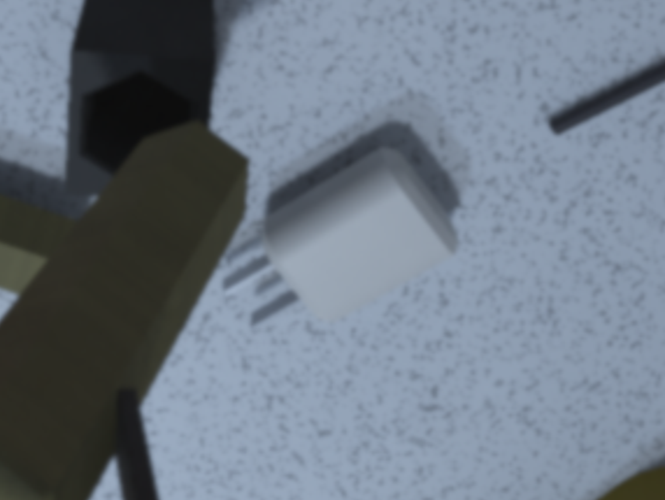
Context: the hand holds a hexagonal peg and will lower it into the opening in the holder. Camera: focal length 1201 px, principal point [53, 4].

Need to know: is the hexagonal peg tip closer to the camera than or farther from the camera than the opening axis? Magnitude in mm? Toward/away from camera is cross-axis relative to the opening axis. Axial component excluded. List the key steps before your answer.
Leading end at [196, 173], opening at [137, 129]
Gap along the axis ≈ 12.0 mm
Pushed straight in, it lands at [196, 147]
Its miss has a component of 14.0 px farther from the camera
Scale that way ≈ 4.13 px/mm
Offset = 14.0 / 4.13 = 3.4 mm
Final answer: 3.4 mm farther
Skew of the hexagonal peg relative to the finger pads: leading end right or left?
Right
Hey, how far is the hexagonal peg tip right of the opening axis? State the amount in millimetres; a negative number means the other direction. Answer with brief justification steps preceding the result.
Leading end at [196, 173], opening at [137, 129]
Gap along the axis ≈ 12.0 mm
Pushed straight in, it lands at [196, 147]
Its miss has a component of 59.4 px right
Scale that way ≈ 4.61 px/mm
Offset = 59.4 / 4.61 = 12.9 mm
Final answer: 12.9
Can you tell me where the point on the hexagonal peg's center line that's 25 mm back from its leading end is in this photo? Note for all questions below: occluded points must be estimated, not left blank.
[157, 231]
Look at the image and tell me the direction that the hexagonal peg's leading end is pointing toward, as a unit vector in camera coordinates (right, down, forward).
[0.39, -0.32, 0.86]
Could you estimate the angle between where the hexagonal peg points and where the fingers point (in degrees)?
27
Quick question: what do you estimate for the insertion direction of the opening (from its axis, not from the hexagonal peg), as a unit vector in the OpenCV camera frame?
[0.11, -0.34, 0.93]
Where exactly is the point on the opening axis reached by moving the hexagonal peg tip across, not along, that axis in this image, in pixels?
[135, 155]
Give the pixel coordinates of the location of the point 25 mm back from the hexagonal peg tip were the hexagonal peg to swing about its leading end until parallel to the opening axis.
[195, 236]
